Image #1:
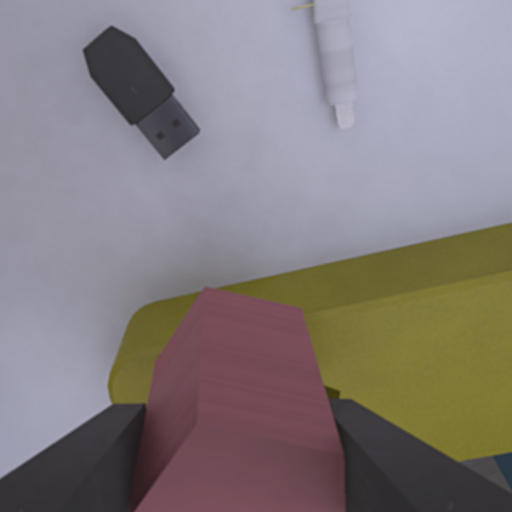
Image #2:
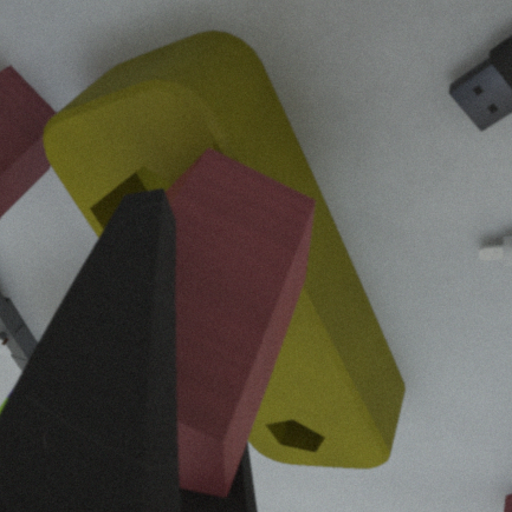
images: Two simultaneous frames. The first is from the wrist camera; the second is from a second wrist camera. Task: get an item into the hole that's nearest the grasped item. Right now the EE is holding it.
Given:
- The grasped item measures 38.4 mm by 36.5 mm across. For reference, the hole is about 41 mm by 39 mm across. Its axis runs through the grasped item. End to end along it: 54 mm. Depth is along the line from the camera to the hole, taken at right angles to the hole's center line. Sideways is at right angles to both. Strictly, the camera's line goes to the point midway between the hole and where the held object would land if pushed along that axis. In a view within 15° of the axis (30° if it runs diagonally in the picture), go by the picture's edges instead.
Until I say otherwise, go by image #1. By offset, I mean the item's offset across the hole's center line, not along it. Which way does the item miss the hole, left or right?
left
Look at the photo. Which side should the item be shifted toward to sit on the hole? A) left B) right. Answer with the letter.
B
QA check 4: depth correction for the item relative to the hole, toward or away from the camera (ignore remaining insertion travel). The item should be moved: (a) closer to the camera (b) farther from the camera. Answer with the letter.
b
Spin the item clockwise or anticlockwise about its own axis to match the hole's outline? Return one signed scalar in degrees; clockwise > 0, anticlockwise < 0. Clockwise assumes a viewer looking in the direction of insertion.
8
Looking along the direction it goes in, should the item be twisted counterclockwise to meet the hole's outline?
No.
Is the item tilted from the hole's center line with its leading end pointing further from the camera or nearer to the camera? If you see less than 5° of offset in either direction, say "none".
none
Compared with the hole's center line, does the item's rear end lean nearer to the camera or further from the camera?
Nearer
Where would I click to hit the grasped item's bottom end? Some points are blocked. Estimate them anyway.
(236,356)
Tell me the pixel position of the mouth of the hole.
(267,427)
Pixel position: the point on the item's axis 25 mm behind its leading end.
(239,416)
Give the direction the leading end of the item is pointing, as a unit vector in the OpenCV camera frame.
[0.01, -0.32, 0.95]
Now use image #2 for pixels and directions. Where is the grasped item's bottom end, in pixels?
(237,224)
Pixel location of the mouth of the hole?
(164,239)
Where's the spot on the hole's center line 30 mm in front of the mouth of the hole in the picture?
(103,328)
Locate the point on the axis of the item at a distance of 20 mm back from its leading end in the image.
(204,290)
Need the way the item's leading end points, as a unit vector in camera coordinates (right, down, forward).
[0.28, -0.62, 0.73]
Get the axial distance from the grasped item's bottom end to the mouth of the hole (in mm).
2
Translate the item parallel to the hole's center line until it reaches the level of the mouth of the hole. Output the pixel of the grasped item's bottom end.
(240,219)
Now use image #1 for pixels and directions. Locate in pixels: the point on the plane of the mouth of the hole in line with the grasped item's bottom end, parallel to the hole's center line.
(236,352)
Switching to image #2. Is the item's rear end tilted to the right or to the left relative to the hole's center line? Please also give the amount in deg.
3° right
